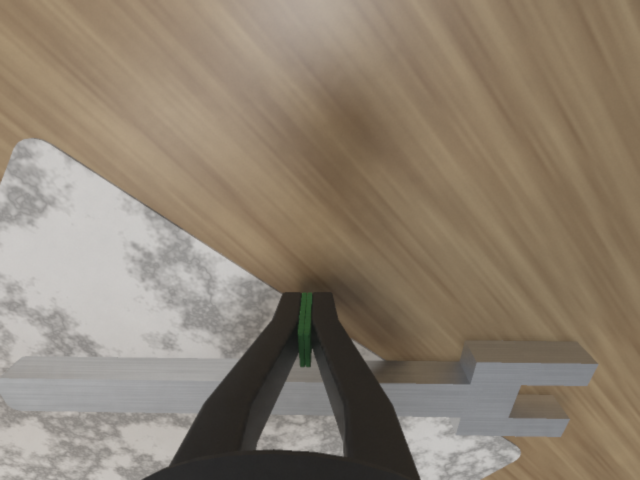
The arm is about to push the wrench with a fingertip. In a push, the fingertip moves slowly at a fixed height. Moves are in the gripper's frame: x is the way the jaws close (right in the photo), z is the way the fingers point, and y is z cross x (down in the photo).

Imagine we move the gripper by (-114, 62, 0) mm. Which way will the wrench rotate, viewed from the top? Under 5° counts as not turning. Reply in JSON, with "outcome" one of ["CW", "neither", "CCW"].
{"outcome": "CCW"}
